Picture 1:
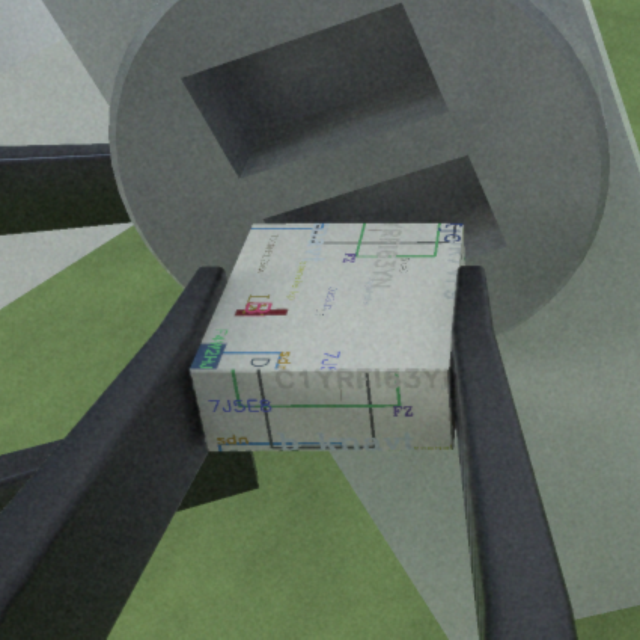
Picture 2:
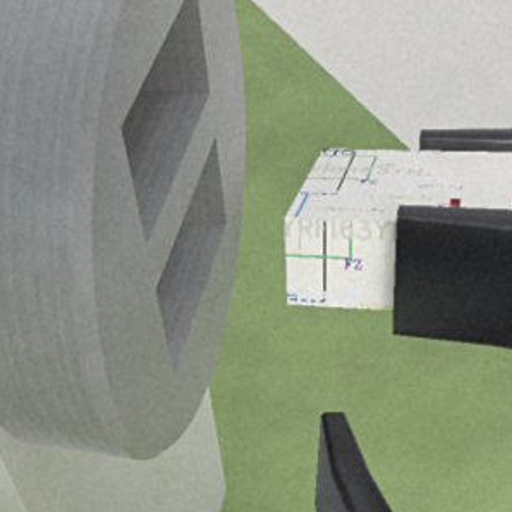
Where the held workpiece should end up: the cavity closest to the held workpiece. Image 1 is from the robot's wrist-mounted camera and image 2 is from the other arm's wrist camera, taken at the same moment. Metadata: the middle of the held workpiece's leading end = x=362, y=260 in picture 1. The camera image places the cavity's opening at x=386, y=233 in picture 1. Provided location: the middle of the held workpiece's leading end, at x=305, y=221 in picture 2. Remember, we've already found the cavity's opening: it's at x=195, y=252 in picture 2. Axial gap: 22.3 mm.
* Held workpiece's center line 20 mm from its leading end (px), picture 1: x=346, y=325
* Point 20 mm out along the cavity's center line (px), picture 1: x=375, y=291
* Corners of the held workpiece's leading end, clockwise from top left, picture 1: x=253, y=223, x=463, y=222, x=466, y=295, x=265, y=296
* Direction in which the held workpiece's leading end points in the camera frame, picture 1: [-0.01, -0.52, 0.85]
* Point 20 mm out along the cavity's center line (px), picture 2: x=294, y=260
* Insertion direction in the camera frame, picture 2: [-0.97, -0.11, 0.23]
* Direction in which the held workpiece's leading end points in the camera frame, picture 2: [-0.96, -0.08, 0.26]
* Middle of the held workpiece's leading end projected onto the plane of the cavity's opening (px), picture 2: x=191, y=213
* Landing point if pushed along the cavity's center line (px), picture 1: x=375, y=196
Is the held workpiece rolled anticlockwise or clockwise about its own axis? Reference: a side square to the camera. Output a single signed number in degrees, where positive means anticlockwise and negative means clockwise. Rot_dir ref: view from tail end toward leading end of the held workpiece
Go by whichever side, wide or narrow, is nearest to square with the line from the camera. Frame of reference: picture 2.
21
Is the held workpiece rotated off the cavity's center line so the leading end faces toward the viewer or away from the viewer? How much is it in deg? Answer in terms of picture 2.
1° away
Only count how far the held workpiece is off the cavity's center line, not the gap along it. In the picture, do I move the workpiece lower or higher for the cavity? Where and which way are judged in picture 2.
Move it lower in the picture.
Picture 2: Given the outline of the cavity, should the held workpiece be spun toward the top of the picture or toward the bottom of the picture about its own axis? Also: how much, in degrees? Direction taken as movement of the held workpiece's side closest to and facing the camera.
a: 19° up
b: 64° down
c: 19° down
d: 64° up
c
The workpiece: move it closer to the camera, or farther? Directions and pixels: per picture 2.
Farther
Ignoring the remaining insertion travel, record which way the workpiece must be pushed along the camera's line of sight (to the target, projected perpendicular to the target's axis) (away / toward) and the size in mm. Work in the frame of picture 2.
Away, 4.8 mm
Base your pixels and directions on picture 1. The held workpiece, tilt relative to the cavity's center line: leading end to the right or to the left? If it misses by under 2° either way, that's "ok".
ok
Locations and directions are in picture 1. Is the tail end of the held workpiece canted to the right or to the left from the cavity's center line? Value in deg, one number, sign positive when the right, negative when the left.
-1
